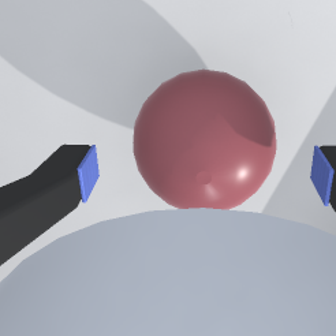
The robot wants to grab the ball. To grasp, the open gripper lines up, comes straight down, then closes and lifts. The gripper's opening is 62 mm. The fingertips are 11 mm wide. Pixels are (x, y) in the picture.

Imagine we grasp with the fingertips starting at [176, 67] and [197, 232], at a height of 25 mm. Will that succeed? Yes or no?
Yes
